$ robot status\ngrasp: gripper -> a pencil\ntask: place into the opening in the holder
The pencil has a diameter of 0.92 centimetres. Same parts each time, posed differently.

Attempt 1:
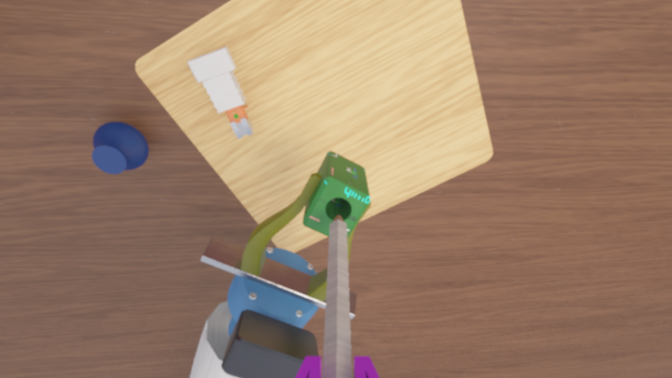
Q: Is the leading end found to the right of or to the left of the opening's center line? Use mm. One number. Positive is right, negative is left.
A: 0.0

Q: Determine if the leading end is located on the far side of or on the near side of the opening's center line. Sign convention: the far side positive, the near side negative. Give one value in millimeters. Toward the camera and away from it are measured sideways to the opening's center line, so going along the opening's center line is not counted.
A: 0.0

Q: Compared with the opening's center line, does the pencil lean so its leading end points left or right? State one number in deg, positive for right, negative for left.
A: 0

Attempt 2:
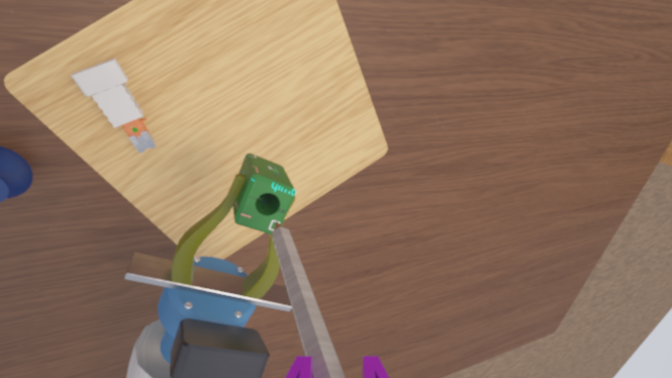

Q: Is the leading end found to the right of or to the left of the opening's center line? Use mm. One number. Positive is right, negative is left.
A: 1.5

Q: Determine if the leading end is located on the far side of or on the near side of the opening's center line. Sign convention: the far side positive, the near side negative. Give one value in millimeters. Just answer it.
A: -0.8

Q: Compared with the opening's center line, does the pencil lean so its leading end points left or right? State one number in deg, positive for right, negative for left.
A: 0

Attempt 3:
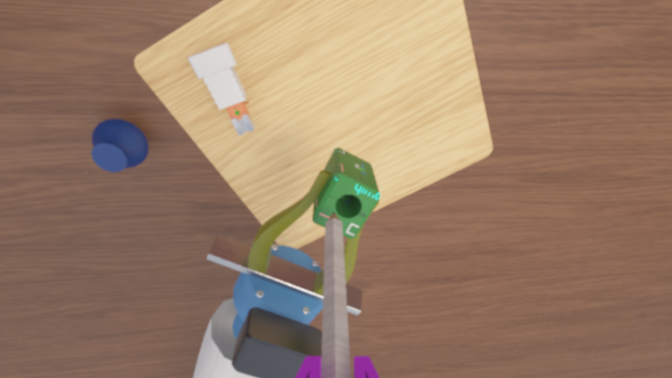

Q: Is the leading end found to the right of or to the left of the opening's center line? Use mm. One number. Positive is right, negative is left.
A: -7.8

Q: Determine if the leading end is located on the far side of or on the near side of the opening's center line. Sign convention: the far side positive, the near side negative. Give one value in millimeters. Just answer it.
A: 0.0

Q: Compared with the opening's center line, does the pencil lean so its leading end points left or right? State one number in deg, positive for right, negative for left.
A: 0

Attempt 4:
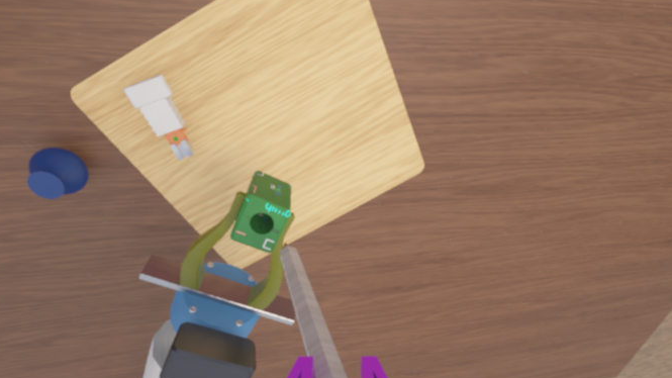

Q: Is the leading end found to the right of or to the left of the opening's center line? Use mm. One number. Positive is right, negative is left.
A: 13.7

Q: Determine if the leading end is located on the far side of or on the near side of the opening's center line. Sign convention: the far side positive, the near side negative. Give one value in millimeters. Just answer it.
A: -3.3

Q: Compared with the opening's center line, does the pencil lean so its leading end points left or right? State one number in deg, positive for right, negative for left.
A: -8

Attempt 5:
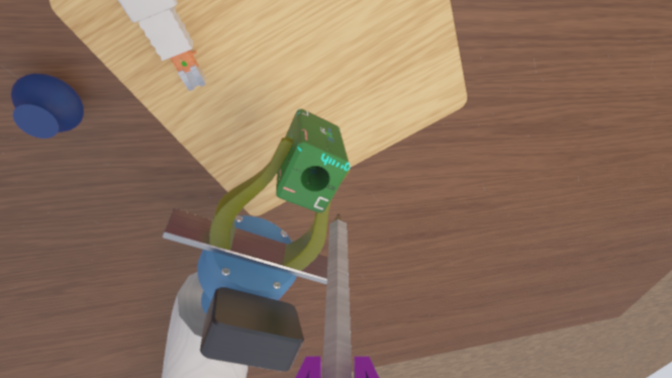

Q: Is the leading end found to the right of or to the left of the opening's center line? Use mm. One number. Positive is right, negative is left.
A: 8.6

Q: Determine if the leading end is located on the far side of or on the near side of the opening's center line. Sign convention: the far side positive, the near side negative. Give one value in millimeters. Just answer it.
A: 21.6

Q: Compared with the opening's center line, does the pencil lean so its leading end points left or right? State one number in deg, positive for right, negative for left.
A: 5

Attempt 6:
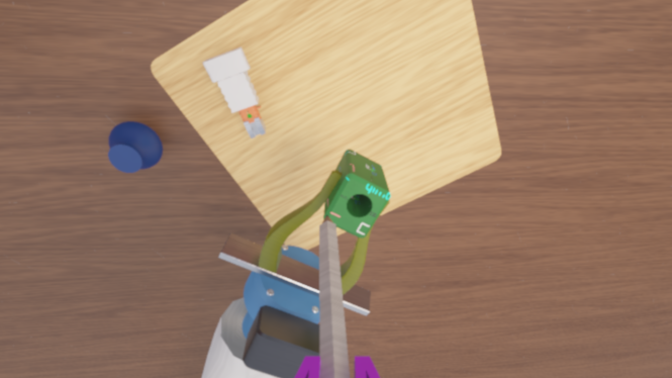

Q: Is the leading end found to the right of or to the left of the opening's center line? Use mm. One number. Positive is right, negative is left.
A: -16.9

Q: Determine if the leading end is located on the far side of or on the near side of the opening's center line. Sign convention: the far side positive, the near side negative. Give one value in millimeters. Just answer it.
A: 0.6

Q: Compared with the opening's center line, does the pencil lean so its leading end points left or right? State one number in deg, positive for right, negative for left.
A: -3

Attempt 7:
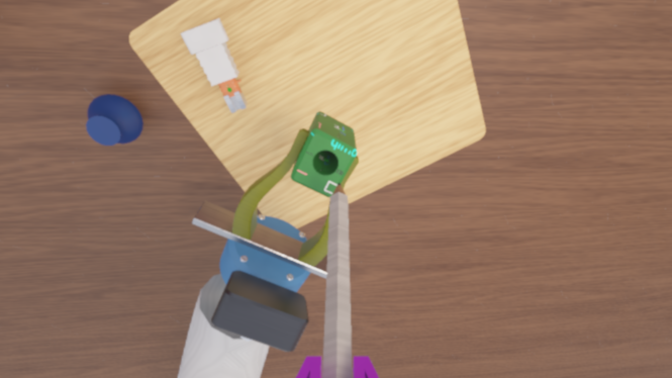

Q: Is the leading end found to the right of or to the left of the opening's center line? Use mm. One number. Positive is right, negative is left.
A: 7.4

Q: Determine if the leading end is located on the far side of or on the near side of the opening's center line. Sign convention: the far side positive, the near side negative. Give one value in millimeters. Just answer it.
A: 2.2

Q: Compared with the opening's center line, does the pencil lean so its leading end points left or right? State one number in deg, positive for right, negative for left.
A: 0

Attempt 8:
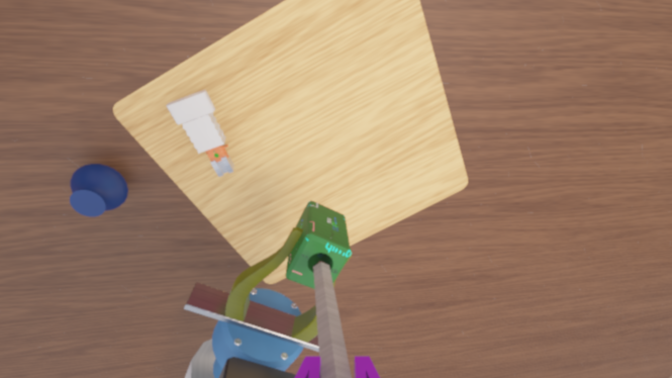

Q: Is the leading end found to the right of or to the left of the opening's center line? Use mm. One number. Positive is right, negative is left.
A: 0.1

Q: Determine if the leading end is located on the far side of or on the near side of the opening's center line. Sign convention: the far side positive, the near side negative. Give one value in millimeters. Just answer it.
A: -1.6

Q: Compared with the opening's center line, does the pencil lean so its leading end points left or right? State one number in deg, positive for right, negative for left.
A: -2
